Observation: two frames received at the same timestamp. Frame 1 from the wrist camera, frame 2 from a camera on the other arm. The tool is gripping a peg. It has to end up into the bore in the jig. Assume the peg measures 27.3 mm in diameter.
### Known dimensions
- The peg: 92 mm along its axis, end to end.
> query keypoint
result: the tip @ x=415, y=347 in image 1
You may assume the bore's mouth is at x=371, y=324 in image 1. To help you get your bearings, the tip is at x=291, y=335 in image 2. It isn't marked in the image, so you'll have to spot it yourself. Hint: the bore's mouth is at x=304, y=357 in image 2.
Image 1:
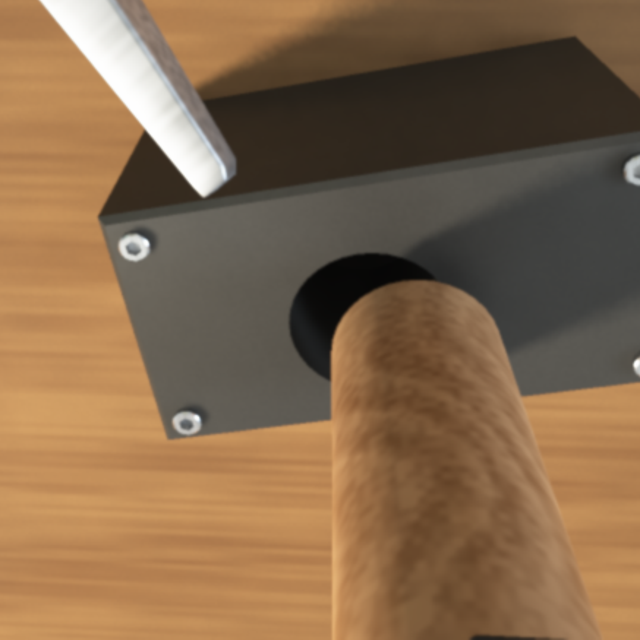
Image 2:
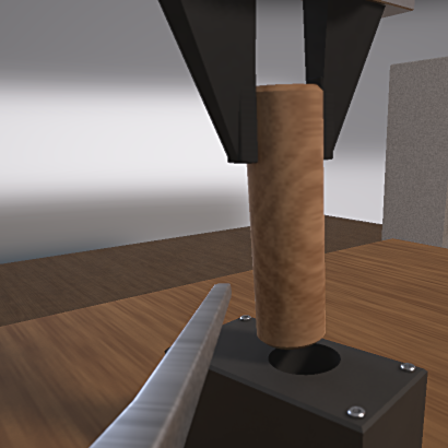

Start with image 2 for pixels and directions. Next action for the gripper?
Tilt the peg's rear end 2 degrees away from the camera, pivoting on its tip. Shift the peg 5 mm right and 5 mm toward the camera. Then slide it straight in.
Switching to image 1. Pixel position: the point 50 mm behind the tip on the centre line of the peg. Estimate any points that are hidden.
x=460, y=620
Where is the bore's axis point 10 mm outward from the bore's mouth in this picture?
x=374, y=360
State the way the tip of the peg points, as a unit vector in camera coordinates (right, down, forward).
[0.06, -0.33, 0.94]
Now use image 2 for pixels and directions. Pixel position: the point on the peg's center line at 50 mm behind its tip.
x=286, y=211
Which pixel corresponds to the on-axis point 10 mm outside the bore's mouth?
x=304, y=333
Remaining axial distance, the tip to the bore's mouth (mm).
7 mm
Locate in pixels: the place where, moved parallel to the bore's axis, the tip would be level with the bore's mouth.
x=291, y=352
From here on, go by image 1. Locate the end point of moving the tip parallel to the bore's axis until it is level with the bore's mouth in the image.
x=410, y=321
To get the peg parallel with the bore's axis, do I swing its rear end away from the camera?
Yes
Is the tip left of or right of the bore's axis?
Right
